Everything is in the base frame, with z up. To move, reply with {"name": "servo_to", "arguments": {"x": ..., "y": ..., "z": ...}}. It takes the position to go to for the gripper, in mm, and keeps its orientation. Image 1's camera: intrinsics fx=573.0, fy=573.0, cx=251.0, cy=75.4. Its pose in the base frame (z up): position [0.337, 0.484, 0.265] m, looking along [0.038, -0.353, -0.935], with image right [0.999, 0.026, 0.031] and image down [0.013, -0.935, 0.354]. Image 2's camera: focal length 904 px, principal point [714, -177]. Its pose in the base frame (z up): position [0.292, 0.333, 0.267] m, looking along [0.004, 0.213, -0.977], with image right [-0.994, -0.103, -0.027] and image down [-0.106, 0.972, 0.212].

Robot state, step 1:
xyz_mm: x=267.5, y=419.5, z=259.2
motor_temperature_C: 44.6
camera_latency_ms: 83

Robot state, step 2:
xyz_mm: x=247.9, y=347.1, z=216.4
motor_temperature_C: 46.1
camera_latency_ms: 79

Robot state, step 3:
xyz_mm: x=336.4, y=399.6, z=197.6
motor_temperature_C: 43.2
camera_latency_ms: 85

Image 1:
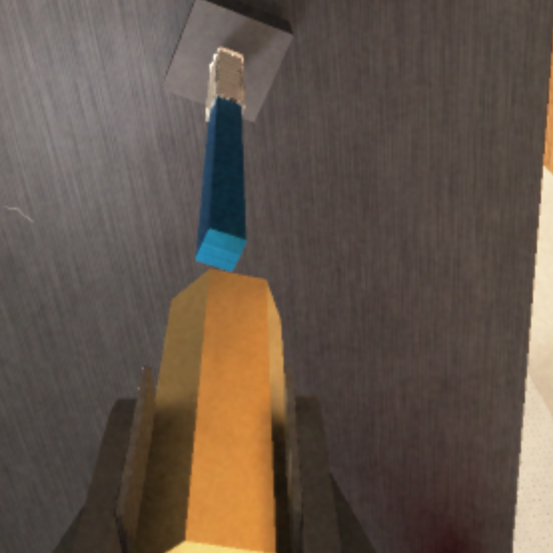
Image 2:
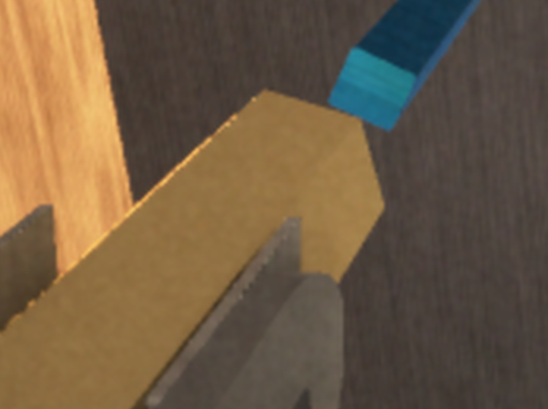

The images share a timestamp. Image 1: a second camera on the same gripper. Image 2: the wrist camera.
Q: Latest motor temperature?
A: 43.2 C
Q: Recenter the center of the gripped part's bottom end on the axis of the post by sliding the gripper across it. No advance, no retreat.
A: {"name": "servo_to", "arguments": {"x": 334.9, "y": 398.9, "z": 197.6}}
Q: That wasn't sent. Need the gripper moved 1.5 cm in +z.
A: {"name": "servo_to", "arguments": {"x": 336.4, "y": 399.6, "z": 212.6}}
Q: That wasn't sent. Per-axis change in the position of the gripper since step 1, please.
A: x=68.9, y=-19.9, z=-61.6
